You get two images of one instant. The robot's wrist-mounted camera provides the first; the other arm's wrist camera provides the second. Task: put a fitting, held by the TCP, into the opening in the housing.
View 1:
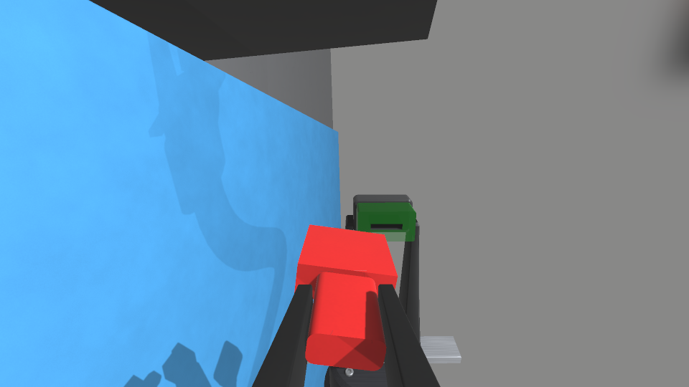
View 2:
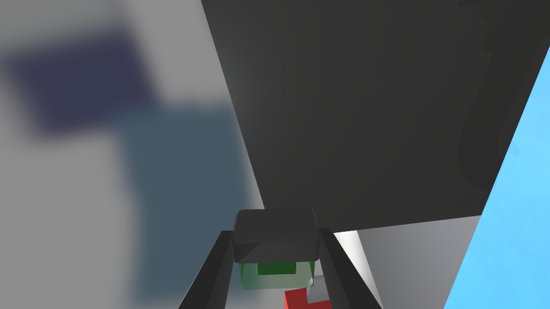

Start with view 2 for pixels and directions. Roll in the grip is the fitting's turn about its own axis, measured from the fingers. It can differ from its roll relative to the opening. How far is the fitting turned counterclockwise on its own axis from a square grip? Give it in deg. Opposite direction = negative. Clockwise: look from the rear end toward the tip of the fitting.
-9
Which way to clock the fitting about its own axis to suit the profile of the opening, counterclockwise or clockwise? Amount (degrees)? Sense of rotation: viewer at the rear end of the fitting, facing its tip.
Counterclockwise, 9°
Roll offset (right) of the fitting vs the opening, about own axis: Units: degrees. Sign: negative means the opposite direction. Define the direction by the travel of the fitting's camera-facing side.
9
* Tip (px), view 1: (345, 230)
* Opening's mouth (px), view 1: (386, 226)
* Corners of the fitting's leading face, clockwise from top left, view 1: (334, 227), (356, 230), (355, 233), (333, 231)
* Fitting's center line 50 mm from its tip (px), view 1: (345, 296)
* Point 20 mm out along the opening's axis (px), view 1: (393, 245)
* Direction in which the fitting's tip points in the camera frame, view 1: [0.00, -0.27, 0.96]
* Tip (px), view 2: (325, 276)
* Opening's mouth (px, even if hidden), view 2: (277, 271)
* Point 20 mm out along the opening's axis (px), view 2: (277, 305)
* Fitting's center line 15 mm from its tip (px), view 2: (323, 301)
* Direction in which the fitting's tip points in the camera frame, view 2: [-0.02, -0.92, -0.39]
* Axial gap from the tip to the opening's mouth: 2 mm
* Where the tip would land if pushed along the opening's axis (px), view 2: (326, 272)
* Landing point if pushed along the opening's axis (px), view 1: (345, 228)
